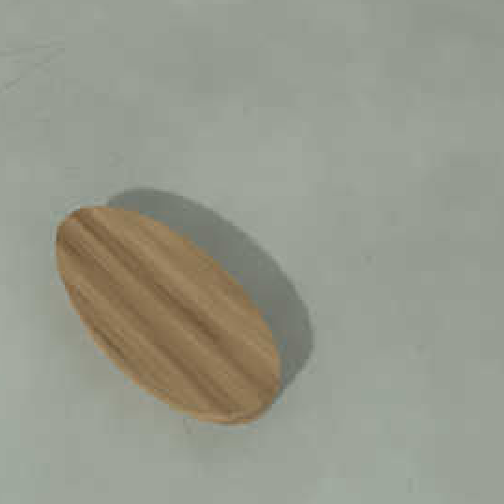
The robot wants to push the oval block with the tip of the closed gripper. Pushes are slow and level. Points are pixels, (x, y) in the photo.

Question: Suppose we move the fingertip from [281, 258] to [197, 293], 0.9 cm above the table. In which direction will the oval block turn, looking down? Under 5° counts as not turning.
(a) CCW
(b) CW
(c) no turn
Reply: c
